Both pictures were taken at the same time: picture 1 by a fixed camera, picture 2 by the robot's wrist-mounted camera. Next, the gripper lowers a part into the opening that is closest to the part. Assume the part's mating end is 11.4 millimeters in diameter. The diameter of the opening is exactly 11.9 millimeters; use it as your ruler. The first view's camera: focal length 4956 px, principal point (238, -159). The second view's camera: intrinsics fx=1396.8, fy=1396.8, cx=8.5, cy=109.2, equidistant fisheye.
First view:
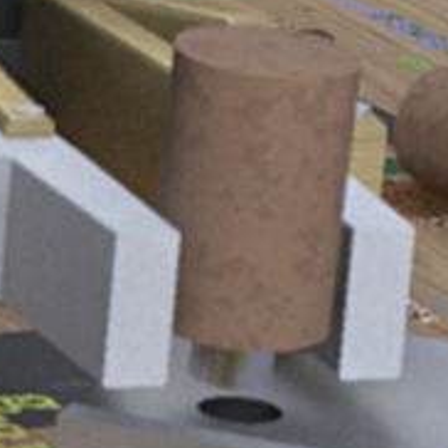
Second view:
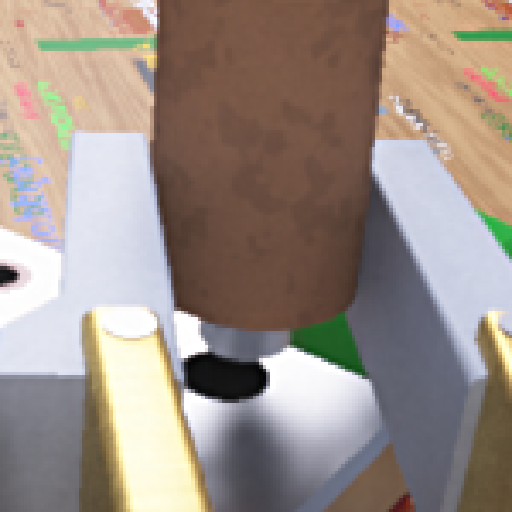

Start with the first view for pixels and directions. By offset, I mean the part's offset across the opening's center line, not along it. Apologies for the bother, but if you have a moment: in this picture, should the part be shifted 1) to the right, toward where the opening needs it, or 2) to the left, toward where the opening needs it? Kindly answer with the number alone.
1
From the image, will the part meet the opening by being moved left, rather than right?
No
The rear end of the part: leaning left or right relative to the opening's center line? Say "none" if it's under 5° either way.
none
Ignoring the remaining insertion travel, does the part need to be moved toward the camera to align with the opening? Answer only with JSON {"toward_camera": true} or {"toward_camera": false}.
{"toward_camera": false}
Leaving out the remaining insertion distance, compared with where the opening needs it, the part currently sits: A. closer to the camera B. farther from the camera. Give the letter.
A
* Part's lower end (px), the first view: (229, 376)
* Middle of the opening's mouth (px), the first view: (240, 409)
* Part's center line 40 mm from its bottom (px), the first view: (263, 93)
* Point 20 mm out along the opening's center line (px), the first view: (253, 267)
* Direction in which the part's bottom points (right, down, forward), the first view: [-0.11, 0.97, 0.23]
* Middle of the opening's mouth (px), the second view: (223, 374)
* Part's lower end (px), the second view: (244, 338)
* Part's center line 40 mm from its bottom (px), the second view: (272, 17)
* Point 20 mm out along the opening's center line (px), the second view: (238, 228)
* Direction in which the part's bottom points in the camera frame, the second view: [-0.01, 0.94, 0.35]
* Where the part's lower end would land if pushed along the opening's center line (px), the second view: (240, 372)
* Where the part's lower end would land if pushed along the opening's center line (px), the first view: (226, 411)
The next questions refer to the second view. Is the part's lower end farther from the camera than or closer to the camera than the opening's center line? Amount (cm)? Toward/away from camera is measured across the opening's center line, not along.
Farther, 0.09 cm
